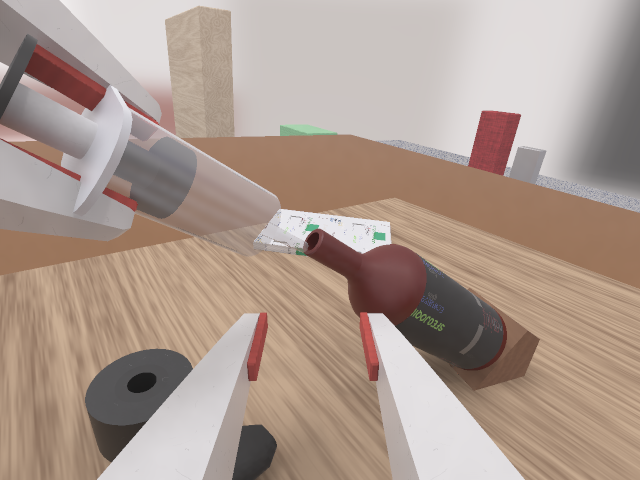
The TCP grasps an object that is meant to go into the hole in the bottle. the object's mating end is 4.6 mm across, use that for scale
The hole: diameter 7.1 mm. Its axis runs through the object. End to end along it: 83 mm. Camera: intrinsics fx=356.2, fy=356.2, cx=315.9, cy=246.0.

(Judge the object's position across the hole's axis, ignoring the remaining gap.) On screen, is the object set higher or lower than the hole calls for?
lower

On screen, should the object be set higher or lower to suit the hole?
higher

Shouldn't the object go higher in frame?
Yes

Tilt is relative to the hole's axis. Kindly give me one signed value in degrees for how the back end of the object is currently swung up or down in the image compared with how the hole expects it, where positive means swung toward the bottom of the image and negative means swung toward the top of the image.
+2°

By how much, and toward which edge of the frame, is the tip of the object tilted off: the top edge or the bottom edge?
2° toward the top edge

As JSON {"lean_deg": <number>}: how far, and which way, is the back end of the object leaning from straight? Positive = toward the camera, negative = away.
{"lean_deg": 14}

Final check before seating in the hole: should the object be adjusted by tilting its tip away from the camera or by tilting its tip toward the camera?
It should be adjusted by tilting its tip 14° toward the camera.

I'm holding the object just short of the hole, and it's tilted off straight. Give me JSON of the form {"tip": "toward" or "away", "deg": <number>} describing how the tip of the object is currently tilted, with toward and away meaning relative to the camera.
{"tip": "away", "deg": 14}
